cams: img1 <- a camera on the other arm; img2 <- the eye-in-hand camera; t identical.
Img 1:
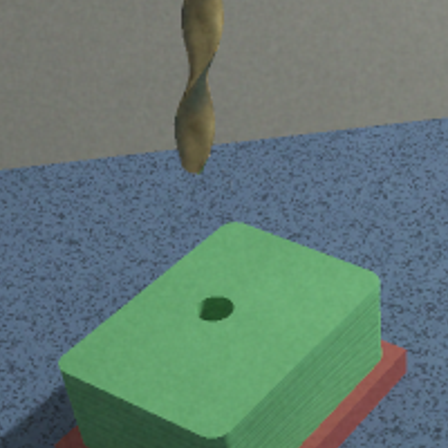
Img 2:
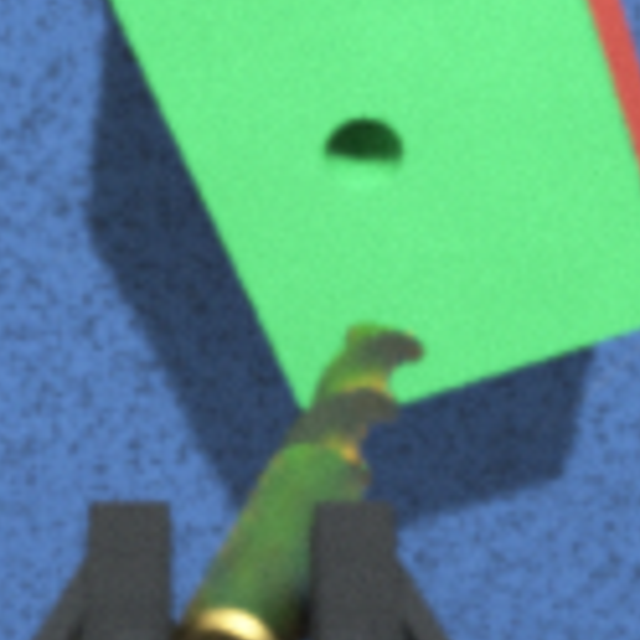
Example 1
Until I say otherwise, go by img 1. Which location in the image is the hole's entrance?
(214, 308)
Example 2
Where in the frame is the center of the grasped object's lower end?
(191, 169)
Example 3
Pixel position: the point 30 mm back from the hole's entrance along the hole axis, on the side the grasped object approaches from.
(193, 183)
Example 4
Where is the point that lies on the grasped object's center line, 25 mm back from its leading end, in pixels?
(201, 25)
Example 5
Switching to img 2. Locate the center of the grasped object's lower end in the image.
(385, 343)
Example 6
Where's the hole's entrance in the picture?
(363, 153)
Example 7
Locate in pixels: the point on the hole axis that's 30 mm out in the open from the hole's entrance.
(376, 322)
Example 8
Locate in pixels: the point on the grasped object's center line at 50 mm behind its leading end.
(297, 521)
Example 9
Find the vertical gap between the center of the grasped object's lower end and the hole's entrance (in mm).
33.4 mm
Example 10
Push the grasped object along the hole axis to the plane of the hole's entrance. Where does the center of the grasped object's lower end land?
(369, 153)
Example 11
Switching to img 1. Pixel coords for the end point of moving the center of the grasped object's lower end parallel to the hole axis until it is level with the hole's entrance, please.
(215, 310)
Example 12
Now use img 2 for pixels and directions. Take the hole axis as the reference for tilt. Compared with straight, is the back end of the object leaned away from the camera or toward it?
Toward the camera
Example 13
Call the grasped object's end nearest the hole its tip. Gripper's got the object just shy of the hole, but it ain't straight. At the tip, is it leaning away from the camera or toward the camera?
Away
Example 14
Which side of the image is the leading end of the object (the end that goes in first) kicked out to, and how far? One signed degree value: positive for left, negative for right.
-8°
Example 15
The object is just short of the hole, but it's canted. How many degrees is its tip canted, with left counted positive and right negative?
-8°
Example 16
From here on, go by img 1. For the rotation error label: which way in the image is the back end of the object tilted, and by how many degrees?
Right, 14°
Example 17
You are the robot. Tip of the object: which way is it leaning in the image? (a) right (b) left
b
